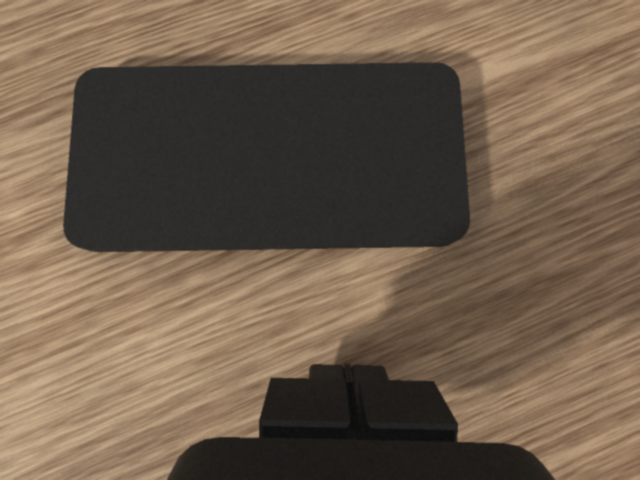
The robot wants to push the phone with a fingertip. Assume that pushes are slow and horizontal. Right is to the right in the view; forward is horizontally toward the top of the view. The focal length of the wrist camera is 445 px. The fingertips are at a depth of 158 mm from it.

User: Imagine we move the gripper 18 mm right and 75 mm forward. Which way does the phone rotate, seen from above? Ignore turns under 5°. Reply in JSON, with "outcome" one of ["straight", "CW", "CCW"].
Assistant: {"outcome": "CCW"}

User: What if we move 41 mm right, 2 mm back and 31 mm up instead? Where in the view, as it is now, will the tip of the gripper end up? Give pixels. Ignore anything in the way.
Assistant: [496, 418]
